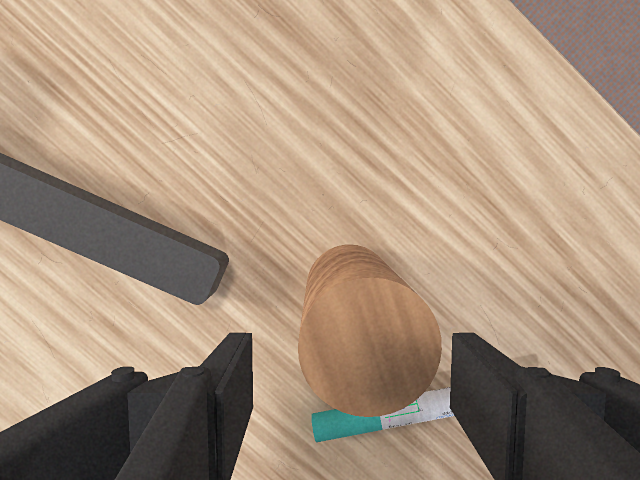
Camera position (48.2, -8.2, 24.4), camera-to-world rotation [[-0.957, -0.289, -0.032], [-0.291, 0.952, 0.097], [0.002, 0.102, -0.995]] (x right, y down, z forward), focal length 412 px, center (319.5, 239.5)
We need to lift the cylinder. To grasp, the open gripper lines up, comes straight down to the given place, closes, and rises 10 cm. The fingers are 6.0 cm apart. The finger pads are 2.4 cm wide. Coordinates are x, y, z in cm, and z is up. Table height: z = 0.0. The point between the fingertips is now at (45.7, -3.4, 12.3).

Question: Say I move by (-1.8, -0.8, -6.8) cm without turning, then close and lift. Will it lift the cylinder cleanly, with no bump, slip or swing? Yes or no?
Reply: No
